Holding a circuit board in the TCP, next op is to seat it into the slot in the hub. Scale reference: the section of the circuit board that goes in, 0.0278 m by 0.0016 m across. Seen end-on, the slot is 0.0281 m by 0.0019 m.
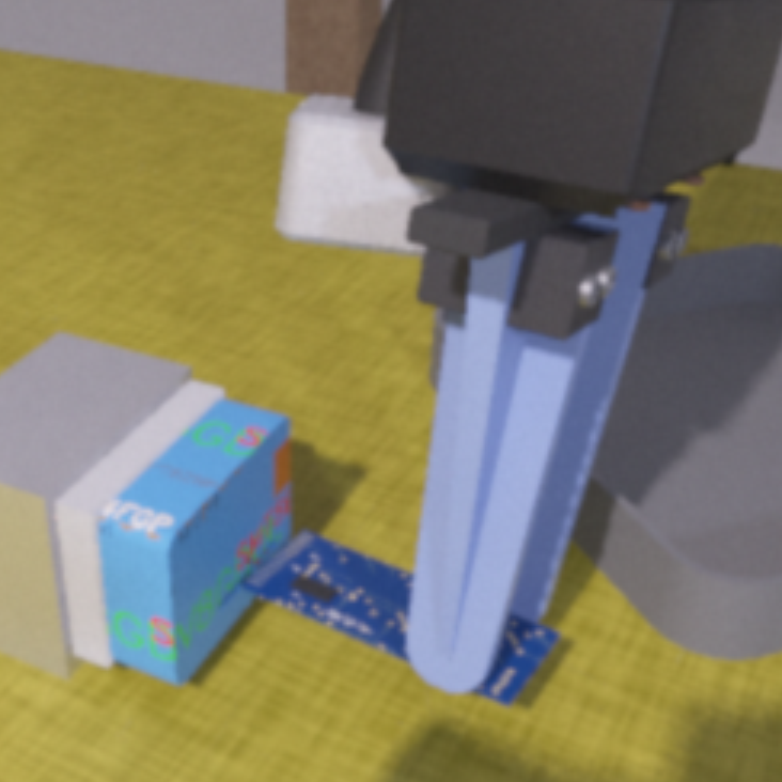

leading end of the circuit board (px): (274,558)
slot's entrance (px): (248,573)
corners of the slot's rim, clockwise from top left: (274,539), (274,544), (220,610), (220,604)
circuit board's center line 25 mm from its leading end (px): (361,595)
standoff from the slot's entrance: 2 mm
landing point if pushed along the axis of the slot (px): (267,555)
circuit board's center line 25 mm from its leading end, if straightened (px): (366,589)
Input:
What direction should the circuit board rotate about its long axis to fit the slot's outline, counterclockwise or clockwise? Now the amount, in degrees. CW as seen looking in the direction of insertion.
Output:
4° counterclockwise
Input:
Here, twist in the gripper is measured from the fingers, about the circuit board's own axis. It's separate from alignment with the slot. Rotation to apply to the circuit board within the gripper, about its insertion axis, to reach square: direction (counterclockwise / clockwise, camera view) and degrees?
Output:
clockwise, 8°
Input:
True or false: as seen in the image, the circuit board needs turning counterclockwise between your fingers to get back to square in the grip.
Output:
False
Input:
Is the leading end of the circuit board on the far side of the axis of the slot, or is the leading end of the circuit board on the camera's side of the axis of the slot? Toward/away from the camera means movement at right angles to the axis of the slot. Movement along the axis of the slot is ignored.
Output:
far side
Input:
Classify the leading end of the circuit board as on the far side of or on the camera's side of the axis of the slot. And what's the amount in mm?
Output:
8 mm to the far side
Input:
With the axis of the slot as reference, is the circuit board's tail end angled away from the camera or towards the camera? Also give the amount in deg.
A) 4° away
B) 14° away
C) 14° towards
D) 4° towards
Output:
D
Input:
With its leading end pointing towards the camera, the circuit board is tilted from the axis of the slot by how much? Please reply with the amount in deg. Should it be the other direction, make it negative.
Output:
-4
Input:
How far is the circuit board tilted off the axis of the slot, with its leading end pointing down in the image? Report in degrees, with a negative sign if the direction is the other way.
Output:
-4
